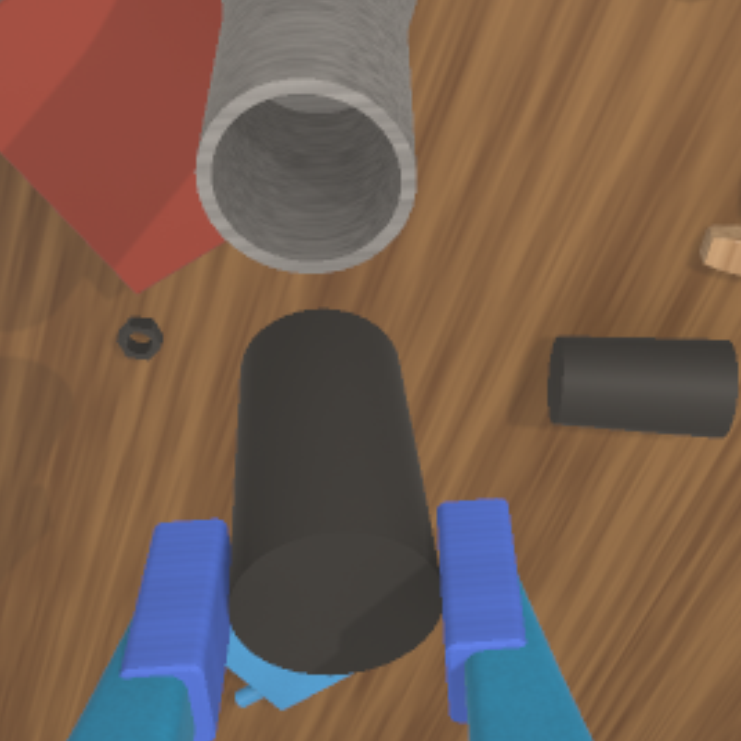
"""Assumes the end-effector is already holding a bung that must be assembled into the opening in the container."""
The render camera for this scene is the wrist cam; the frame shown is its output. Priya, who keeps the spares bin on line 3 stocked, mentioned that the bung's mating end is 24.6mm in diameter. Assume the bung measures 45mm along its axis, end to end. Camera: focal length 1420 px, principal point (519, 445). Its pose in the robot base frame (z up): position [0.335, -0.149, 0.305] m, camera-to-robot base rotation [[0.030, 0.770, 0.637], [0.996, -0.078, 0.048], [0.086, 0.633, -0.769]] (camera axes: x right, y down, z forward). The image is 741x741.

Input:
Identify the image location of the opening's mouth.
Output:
(307, 181)
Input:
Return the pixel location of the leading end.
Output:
(320, 372)
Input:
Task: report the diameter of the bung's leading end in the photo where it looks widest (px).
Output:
159 px
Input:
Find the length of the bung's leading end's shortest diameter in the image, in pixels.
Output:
122 px
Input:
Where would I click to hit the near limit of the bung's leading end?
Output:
(324, 308)
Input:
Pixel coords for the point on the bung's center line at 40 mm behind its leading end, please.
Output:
(335, 577)
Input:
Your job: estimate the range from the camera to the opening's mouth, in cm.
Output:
19.4 cm
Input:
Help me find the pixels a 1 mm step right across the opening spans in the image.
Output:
7.6
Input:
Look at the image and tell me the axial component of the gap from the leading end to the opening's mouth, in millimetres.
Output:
2.9 mm
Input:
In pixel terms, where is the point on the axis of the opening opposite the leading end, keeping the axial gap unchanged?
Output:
(306, 191)
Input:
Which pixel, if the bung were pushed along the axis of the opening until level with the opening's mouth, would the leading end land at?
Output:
(321, 360)
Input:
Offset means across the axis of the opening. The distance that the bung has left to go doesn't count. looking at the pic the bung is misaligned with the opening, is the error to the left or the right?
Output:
to the right
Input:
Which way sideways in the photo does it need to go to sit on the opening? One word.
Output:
left
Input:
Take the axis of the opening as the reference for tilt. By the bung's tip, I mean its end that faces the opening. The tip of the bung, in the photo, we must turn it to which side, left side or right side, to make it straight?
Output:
right
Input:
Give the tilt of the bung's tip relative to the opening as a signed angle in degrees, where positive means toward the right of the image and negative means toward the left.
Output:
-4°
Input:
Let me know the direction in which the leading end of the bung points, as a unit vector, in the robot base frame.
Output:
[-0.06, -0.06, -1.00]
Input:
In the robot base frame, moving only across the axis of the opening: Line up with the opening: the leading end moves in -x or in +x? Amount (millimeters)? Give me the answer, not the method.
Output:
-x, 29.3 mm
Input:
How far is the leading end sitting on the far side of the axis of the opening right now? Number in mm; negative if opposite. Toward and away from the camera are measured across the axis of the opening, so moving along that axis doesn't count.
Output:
29.2
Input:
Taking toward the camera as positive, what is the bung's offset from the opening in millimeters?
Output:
-29.2 mm
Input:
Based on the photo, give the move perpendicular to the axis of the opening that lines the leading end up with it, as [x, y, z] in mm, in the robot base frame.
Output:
[-29.3, 1.6, 0.0]
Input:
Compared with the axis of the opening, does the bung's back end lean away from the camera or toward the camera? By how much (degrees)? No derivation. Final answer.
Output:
away, 3°
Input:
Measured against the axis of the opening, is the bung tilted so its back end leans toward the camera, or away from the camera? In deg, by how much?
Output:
away, 3°
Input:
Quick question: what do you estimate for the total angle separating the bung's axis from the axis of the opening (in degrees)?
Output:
5°
